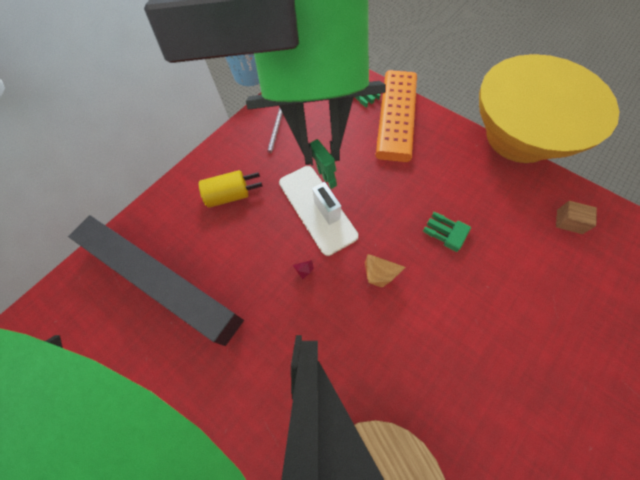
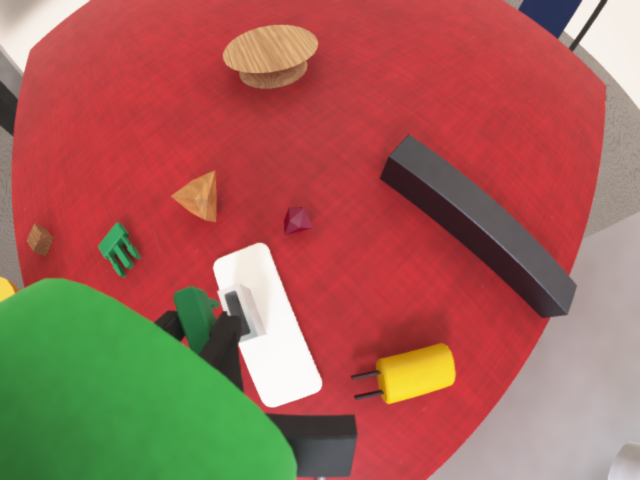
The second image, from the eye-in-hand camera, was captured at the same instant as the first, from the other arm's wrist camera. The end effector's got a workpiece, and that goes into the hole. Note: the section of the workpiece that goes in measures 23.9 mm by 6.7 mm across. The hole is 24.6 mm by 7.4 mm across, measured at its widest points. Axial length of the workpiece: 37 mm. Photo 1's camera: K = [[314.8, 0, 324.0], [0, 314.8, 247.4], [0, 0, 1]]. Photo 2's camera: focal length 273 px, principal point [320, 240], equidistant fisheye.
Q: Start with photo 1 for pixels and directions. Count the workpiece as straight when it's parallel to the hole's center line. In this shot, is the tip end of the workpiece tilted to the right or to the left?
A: It's tilted to the right.
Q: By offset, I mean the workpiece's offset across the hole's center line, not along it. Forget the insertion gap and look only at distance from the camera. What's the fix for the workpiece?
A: Move it toward the camera.
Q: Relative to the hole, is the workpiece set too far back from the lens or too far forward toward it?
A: Too far back from the lens, 6.8 mm.
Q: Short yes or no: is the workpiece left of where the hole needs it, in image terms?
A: No
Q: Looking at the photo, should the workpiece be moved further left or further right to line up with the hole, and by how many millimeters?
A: Further left, 2.1 mm
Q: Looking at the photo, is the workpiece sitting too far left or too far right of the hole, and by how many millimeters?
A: Too far right, 2.1 mm
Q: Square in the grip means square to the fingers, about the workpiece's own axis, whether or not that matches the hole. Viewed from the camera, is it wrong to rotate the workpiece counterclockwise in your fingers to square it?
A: Yes
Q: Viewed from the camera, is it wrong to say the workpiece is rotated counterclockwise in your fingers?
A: No
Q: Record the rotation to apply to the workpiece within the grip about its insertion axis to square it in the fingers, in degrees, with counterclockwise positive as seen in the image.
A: -23.2°
